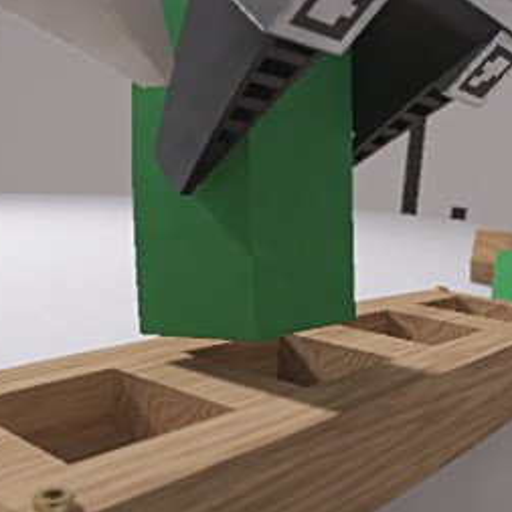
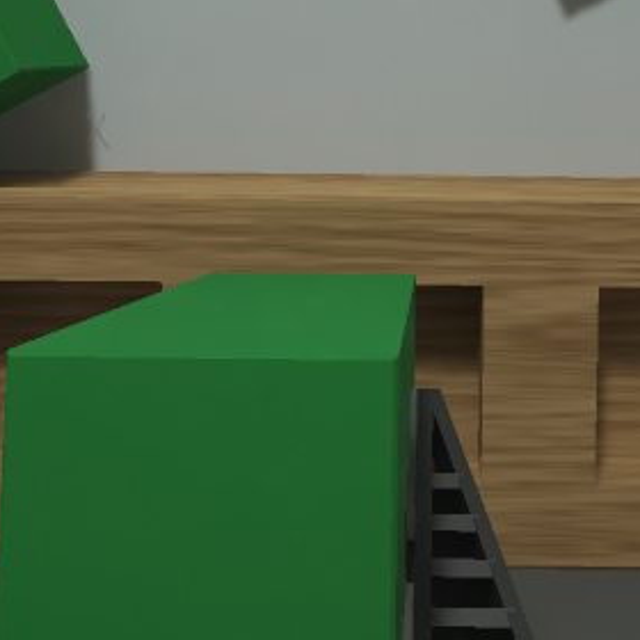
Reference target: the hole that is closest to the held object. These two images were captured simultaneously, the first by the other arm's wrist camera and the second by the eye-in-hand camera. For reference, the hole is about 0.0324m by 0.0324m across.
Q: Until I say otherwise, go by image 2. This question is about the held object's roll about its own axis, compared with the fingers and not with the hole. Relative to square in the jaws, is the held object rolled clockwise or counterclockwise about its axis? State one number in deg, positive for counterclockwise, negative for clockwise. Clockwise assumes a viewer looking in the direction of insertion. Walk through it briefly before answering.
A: Across its tip, its midline runs from (212, 375) to (411, 378)
Square in the fingers, that would run from (212, 375) to (411, 378)
So it's rolled about 0°
Answer: 0
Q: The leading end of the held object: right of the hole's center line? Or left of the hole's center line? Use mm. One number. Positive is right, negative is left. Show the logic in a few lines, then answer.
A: Tip at (312, 376), hole at (379, 386)
Gap along the axis ≈ 6.5 mm
Pushed straight in, it lands at (317, 363)
Its miss has a component of 66.3 px left
Scale that way ≈ 6.35 px/mm
Offset = 66.3 / 6.35 = 10.4 mm
Answer: -10.4
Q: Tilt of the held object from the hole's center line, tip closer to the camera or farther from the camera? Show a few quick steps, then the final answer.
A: If it were straight, the held object would be seen about 19° from end-on
It's seen about 12° from end-on
Its rear end leans 19 - 12 = 7° closer to the camera, so its tip points farther from the camera
Answer: Farther
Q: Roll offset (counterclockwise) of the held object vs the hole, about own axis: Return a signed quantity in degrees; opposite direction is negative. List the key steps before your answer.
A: Across its tip, its midline runs from (212, 375) to (411, 378)
Matched to the hole, that would run from (212, 375) to (411, 378)
So it's rolled about 0°
Answer: 0
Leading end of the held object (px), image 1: (248, 327)
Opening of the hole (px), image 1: (290, 355)
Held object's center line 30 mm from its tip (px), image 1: (243, 176)
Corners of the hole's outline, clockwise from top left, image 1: (181, 352), (279, 331), (396, 358), (306, 387)
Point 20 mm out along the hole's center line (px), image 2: (371, 434)
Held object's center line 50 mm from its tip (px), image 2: (254, 466)
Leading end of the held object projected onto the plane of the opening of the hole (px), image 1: (247, 359)
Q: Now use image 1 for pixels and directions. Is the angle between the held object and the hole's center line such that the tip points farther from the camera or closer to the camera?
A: Closer
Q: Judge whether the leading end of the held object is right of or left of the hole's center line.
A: Left
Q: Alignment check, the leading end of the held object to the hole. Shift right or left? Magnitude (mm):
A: Right, 9.0 mm
